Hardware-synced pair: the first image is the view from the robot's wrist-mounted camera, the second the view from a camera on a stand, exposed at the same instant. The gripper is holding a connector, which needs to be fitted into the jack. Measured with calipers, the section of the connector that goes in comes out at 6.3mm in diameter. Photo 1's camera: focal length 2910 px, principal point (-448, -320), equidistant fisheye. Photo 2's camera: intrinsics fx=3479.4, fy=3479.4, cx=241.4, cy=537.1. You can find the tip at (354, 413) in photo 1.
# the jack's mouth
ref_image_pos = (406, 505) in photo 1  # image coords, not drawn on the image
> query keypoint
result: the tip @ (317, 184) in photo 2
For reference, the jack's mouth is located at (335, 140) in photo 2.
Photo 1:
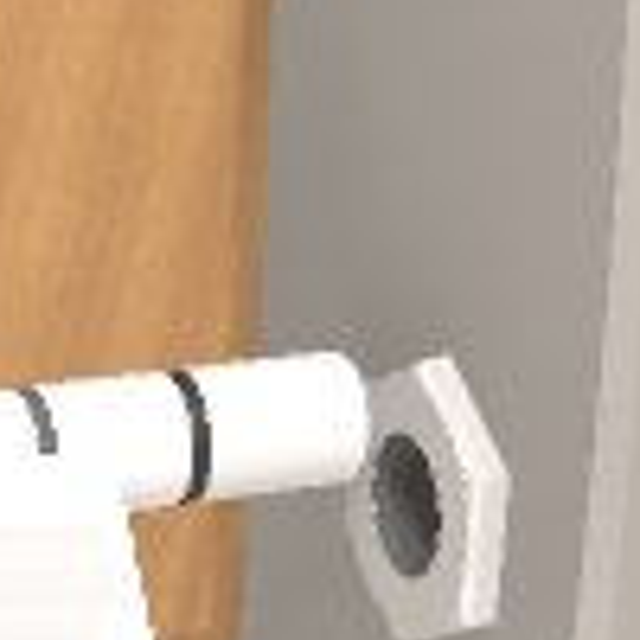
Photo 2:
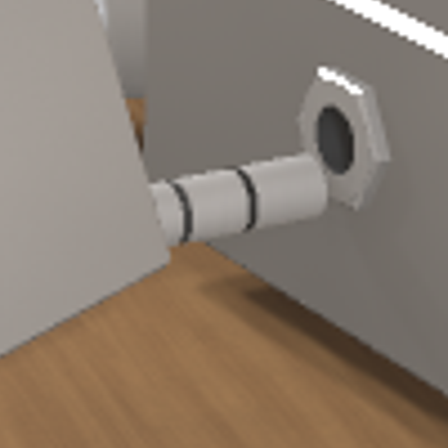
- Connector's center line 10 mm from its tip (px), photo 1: (164, 438)
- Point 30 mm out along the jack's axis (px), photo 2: (71, 193)
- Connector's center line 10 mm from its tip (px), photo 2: (232, 201)
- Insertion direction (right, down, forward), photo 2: [0.85, -0.22, 0.48]
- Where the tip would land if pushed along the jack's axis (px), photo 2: (318, 183)
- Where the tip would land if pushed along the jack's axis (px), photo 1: (358, 413)
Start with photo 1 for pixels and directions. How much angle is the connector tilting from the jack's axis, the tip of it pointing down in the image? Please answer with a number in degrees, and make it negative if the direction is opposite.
0
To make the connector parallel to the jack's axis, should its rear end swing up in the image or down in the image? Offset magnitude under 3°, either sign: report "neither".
neither
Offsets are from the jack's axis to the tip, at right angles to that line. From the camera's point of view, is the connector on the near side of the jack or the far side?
The far side.
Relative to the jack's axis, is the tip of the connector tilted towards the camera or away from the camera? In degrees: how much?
0°
